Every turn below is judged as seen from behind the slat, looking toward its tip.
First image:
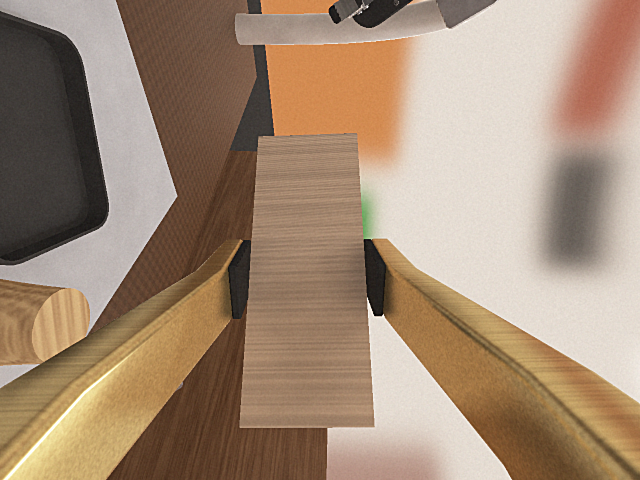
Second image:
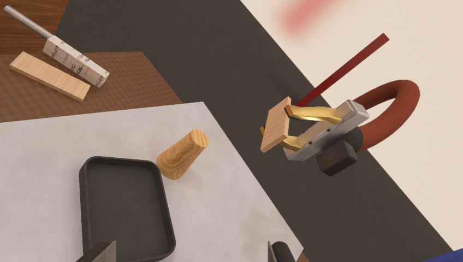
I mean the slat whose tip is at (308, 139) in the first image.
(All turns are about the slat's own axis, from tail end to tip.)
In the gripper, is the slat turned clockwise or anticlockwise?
anticlockwise
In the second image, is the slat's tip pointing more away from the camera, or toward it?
toward
